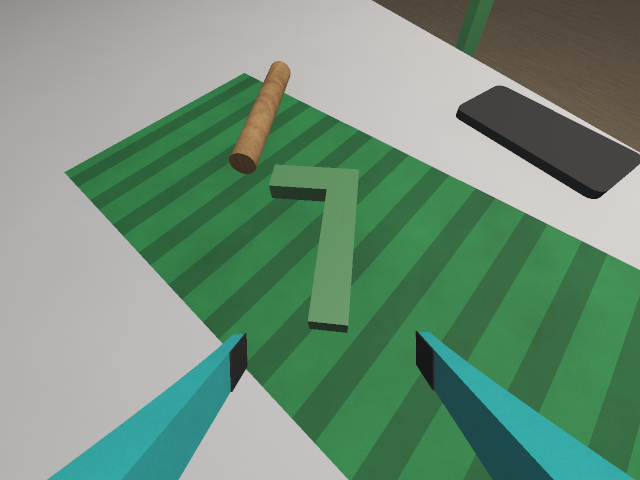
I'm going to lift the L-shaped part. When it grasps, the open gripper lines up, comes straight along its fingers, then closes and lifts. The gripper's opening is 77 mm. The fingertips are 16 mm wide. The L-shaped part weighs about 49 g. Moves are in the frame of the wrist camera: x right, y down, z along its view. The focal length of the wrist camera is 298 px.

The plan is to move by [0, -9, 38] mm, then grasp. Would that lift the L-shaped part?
Yes.

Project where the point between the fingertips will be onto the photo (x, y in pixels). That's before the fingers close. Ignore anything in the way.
[327, 310]

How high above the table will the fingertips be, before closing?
11 mm
